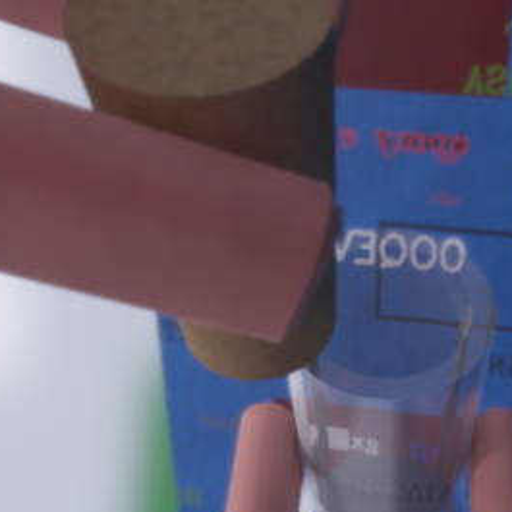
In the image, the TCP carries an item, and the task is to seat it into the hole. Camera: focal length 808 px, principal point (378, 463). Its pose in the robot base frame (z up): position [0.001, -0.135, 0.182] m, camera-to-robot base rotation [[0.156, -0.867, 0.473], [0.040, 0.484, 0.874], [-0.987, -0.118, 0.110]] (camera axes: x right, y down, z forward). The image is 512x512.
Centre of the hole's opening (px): (387, 308)
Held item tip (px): (259, 318)
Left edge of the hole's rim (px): (304, 314)
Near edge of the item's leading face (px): (261, 380)
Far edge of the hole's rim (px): (379, 246)
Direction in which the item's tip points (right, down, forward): [-0.01, 0.48, 0.88]
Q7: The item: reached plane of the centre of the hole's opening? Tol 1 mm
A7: Yes
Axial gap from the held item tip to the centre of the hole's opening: 0.1 mm
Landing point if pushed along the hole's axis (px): (259, 318)
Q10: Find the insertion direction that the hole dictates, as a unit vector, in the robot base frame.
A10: [0.00, 1.00, 0.05]
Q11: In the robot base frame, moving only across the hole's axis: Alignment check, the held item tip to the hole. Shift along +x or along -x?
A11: +x
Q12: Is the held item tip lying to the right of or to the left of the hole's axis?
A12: Left
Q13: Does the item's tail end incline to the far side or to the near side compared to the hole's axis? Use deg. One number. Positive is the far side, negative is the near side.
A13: 0.0
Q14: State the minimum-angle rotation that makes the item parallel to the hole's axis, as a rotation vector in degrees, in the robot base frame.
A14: [0, 0, 0]
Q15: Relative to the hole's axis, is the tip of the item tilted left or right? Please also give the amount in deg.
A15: 0.0 degrees
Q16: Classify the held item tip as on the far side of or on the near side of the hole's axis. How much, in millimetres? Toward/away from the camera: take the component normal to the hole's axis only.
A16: 0.1 mm to the near side
